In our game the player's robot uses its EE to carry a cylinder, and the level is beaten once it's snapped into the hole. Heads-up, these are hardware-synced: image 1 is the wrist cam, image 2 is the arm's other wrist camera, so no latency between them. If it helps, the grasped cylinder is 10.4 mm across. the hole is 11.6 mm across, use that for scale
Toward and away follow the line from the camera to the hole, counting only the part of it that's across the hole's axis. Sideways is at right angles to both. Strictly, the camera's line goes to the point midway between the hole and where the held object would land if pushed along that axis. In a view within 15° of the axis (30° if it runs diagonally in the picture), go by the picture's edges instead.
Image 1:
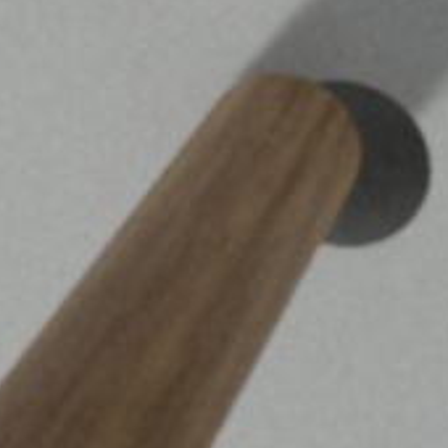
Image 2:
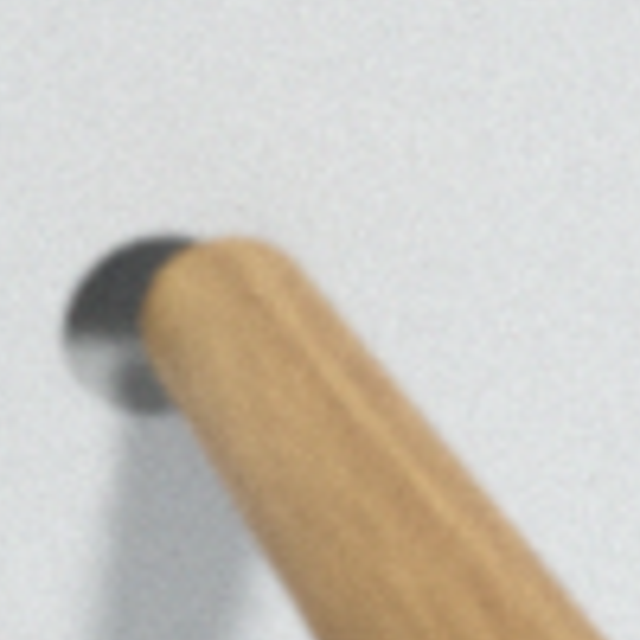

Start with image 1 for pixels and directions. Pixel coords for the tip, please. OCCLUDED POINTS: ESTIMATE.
x=285, y=141
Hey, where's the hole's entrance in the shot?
x=341, y=164
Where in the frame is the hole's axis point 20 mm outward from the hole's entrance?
x=286, y=262
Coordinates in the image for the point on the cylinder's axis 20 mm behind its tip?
x=218, y=244
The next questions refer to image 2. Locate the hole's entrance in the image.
x=158, y=326
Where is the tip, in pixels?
x=224, y=311
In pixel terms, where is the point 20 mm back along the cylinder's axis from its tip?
x=308, y=432
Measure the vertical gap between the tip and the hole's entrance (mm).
0
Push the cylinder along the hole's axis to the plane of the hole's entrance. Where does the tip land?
x=223, y=310
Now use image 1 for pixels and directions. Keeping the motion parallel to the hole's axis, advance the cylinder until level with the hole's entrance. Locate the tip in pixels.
x=285, y=140
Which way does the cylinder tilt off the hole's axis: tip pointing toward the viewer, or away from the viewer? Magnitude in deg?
2° toward
